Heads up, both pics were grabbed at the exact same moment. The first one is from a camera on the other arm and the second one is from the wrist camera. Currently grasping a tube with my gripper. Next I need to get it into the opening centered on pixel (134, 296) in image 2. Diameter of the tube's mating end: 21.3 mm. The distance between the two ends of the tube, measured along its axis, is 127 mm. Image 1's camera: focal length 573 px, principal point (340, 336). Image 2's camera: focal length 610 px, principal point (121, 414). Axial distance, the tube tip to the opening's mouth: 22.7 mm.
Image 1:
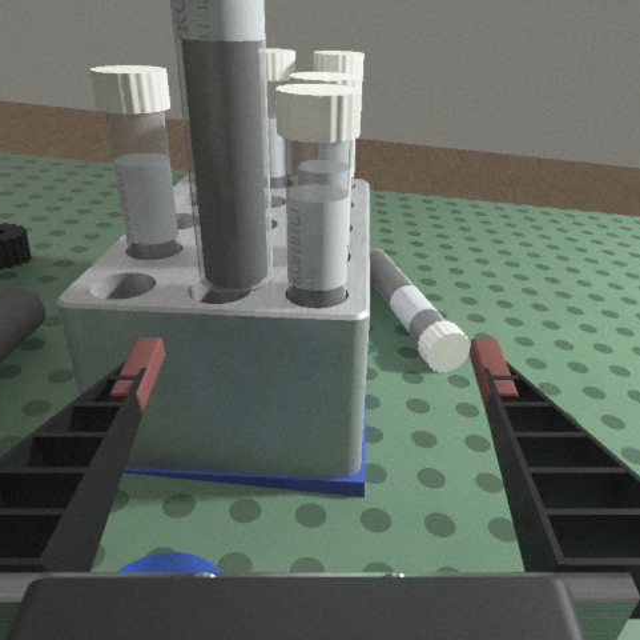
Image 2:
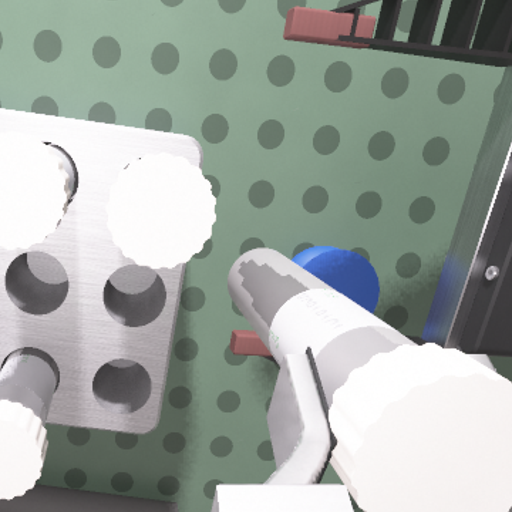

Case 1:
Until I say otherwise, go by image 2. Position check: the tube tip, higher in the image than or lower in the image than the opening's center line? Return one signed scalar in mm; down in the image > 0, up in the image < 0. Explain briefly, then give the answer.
Tip at (259, 280), opening at (134, 296)
Gap along the axis ≈ 22.7 mm
Pushed straight in, it lands at (246, 268)
Its miss has a component of 28.3 px up in the image
Scale that way ≈ 2.73 px/mm
Offset = 28.3 / 2.73 = 10.4 mm
Answer: -10.4

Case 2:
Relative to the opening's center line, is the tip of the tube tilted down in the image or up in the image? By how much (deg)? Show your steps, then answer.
Tip at (259, 280)
50 mm back along its center line: (299, 319)
If it were straight, that would be at (299, 319)
The difference has a component of 0.0 px up in the image
At about 3.87 px/mm, that's 0.0 / 3.87 = 0.0 mm
Its tail end leans asin(0.0 / 50) = 0° that way
Answer: 0°
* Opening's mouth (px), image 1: (219, 289)
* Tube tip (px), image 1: (236, 279)
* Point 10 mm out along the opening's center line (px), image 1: (217, 264)
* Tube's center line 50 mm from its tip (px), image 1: (224, 96)
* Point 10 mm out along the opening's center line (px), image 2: (135, 302)
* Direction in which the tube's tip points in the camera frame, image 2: [0.00, -0.40, 0.92]
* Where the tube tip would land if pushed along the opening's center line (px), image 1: (241, 345)
